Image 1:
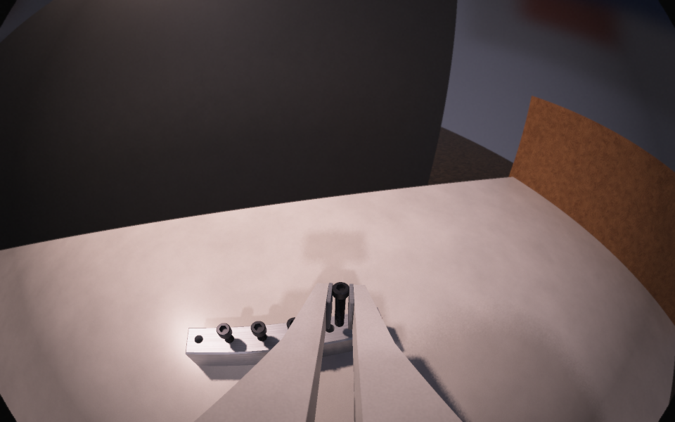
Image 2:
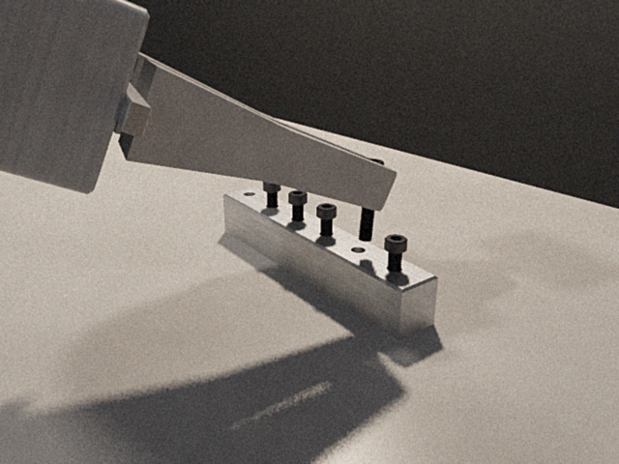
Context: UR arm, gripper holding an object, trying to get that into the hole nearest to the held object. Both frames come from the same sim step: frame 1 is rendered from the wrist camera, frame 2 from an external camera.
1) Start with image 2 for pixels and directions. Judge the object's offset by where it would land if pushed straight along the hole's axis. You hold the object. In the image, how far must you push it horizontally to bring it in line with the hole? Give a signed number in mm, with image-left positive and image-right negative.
+2.7 mm

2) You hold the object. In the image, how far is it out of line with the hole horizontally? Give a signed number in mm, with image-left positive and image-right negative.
-2.7 mm

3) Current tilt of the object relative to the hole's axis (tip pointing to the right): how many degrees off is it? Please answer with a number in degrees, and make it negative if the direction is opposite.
-3.2

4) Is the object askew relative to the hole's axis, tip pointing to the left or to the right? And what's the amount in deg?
Left, 3.2 degrees

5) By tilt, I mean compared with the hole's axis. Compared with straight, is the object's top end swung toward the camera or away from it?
The top end is swung away from the camera.

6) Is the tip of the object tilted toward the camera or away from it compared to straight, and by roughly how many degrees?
Toward the camera, 4.3°

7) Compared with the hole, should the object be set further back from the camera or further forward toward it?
Further back

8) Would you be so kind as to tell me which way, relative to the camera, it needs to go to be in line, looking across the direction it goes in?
Away from the camera
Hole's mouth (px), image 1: (329, 328)
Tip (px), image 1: (339, 323)
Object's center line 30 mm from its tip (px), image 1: (340, 292)
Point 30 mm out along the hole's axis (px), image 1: (331, 303)
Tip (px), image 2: (365, 239)
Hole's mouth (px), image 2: (358, 250)
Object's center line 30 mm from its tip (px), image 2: (372, 170)
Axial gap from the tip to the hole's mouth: 7.3 mm
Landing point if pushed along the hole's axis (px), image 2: (364, 255)
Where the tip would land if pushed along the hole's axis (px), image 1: (338, 328)

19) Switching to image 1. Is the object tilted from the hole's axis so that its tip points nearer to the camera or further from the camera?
Nearer

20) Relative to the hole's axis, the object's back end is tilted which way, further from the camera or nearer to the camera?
Further
